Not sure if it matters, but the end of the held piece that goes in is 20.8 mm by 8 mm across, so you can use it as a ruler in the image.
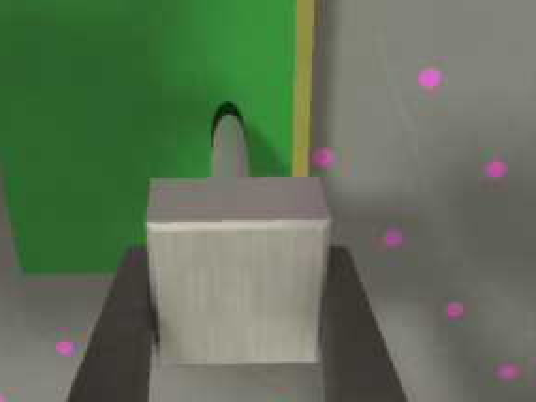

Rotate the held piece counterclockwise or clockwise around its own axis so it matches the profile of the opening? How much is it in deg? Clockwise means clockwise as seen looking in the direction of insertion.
Counterclockwise, 1°
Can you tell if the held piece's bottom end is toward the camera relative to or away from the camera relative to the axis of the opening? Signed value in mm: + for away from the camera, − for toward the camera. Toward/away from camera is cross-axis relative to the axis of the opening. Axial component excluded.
-1.5
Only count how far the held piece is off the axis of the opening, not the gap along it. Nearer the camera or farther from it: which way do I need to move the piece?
Farther from it.
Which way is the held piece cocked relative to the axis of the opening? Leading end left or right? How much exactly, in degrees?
Left, 1°
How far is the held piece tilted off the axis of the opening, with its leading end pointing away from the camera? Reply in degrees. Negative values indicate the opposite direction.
1
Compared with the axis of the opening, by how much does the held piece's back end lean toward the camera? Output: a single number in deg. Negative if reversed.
1
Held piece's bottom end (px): (229, 158)
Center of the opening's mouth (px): (228, 144)
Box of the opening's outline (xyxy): [210, 102, 246, 184]
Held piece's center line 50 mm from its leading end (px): (237, 282)
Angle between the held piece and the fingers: 14°
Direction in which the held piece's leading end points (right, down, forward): [-0.04, -0.56, 0.83]
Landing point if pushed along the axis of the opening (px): (229, 138)
